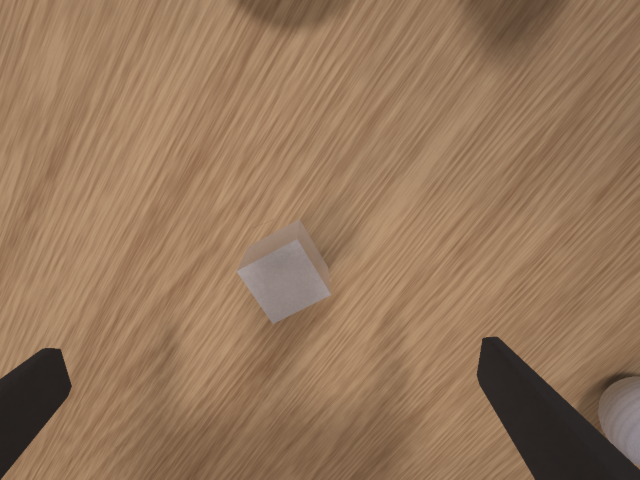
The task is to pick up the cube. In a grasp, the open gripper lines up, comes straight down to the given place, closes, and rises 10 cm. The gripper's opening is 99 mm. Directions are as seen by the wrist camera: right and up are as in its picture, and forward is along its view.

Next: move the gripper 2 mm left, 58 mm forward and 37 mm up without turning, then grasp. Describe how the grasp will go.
It slips out as the fingers close.
